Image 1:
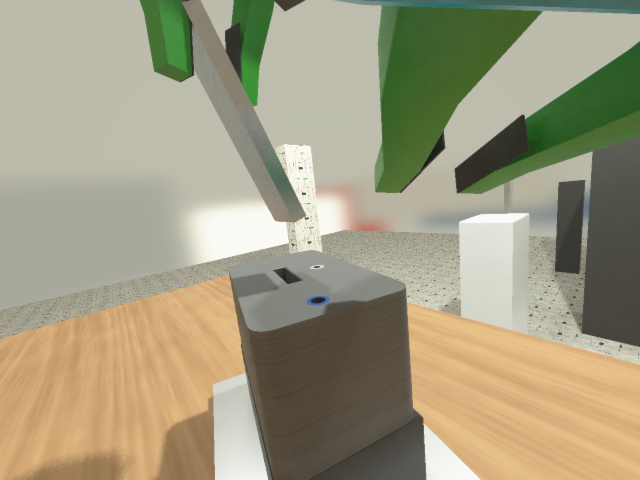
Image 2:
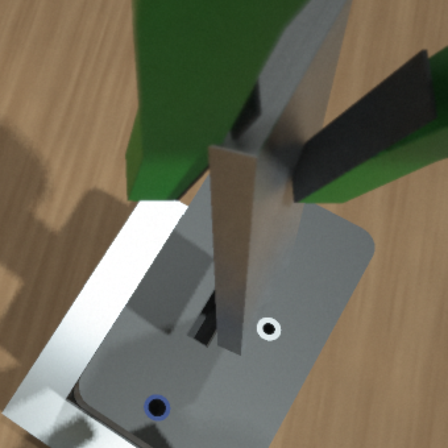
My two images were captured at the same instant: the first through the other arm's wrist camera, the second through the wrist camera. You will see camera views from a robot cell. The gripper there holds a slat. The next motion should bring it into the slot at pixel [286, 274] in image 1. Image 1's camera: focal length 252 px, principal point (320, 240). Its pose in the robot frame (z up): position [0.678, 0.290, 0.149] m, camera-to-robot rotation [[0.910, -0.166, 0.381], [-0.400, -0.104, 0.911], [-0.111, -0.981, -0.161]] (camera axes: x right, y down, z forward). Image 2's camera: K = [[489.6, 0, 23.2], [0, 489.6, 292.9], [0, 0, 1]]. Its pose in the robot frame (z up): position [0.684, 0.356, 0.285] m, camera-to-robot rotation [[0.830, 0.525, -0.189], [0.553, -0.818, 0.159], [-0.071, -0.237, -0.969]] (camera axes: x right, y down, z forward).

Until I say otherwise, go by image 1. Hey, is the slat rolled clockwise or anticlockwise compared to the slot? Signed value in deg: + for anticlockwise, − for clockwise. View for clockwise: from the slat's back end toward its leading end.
2
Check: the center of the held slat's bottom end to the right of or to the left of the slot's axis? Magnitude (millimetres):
5.5 mm right
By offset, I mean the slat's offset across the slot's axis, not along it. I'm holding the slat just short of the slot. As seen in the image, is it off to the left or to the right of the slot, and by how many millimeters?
To the right, 5.5 mm
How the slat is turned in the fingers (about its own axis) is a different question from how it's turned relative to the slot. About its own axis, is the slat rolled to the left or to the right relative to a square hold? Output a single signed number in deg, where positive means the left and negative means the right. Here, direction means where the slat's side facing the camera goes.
35
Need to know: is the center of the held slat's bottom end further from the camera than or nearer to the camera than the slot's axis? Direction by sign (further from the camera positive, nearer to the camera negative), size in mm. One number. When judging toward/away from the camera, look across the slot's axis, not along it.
-5.3
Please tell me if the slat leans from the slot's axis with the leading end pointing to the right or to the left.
right
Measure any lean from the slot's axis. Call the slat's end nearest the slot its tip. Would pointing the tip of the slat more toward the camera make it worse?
No
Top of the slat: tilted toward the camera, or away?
Toward
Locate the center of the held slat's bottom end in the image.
(289, 219)
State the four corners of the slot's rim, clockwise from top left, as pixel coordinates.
(272, 269), (284, 266), (302, 280), (288, 283)
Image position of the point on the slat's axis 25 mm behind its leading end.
(265, 173)
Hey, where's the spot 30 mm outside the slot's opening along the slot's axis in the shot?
(278, 219)
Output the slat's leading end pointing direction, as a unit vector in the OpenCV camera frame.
[0.42, 0.86, 0.27]
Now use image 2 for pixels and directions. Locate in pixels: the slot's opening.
(220, 300)
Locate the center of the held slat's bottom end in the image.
(254, 303)
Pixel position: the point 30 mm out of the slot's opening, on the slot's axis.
(252, 278)
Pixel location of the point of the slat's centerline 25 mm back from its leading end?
(259, 264)
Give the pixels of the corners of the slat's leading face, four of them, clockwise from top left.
(267, 254), (290, 262), (240, 356), (217, 345)
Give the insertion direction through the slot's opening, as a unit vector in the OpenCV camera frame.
[0.07, 0.24, 0.97]
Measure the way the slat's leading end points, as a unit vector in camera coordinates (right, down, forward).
[0.35, 0.41, 0.84]
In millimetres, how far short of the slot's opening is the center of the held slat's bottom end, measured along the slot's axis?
29.9 mm
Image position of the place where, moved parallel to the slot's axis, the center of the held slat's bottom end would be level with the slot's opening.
(221, 321)
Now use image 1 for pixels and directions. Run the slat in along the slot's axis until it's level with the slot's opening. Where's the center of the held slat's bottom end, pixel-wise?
(296, 275)
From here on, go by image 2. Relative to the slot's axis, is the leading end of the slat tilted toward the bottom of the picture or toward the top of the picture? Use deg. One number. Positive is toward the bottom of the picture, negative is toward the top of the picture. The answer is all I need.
11
